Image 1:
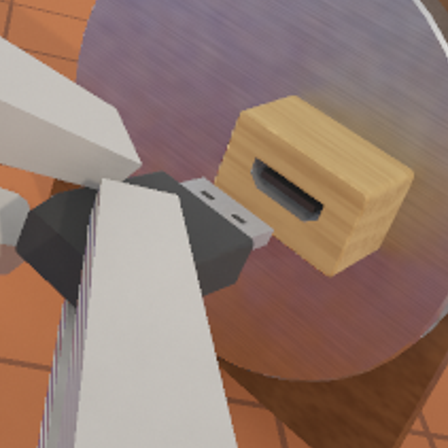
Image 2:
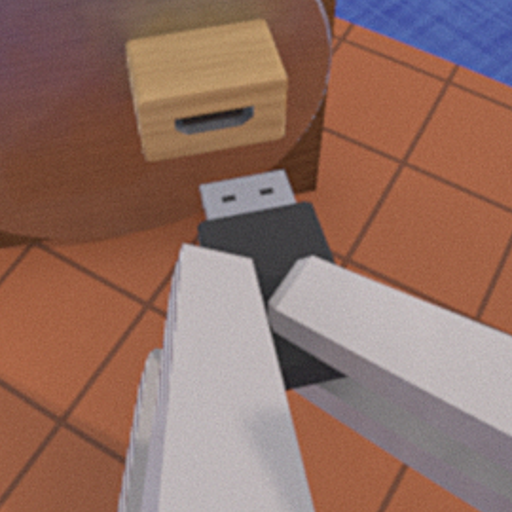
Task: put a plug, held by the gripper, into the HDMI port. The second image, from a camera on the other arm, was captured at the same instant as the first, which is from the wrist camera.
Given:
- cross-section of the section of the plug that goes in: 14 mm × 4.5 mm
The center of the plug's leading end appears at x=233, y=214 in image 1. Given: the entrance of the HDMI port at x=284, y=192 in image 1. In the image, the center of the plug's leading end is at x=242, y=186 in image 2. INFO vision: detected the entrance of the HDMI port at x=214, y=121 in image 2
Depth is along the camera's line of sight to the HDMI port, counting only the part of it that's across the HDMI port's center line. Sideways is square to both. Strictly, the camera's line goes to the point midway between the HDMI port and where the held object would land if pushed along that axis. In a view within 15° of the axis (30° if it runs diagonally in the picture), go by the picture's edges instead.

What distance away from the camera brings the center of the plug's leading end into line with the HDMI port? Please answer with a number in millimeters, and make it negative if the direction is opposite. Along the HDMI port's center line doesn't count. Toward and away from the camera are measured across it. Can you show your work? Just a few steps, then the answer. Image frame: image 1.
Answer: Image 1: tip at x=233, y=214, HDMI port at x=284, y=192
Image 2: tip at x=242, y=186, HDMI port at x=214, y=121
Let g be the gap along the axis, d the offset away from image 1's camera, and s the offset downward in image 1
s ≈ -0.1 mm
In image 1 it looks 8.4 mm out along the axis: 0.61 g + 0.79 d = 8.4
In image 2 it looks 1.5 mm across the axis (right is positive): -0.71 d + 0.71 s = 1.5
Solving: g = 16.6 mm, d = -2.2 mm
So: 2.2
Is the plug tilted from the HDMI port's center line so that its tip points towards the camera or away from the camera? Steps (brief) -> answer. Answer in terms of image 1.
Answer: Tip at x=233, y=214
30 mm back along its center line: x=101, y=254
If it were straight, that would be at x=92, y=276
The difference has a component of 16.0 px towards the camera
At about 5.12 px/mm, that's 16.0 / 5.12 = 3.1 mm
Its tail end leans asin(3.1 / 30) = 6° that way, so its tip points away from the camera
So: away
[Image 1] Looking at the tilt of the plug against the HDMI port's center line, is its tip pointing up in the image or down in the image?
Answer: down
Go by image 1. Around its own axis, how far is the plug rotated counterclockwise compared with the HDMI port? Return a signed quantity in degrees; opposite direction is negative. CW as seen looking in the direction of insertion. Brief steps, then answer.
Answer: Across its tip, its midline runs from x=199, y=189 to x=268, y=241
Matched to the HDMI port, that would run from x=199, y=189 to x=268, y=241
So it's rolled about 0°
So: 0
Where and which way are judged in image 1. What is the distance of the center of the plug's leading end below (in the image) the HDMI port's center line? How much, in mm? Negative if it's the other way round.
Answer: -0.1
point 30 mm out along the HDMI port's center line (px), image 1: x=165, y=244
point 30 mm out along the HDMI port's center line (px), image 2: x=253, y=261
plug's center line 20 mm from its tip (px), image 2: x=272, y=279
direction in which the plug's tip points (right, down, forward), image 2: [-0.19, -0.69, 0.70]
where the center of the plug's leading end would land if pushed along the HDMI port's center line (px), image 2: x=221, y=113
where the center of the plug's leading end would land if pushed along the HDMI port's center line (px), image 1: x=293, y=188
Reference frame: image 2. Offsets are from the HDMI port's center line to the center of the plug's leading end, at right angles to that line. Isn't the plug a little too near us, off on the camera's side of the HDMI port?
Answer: Yes
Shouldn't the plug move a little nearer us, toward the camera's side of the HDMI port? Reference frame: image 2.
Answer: No
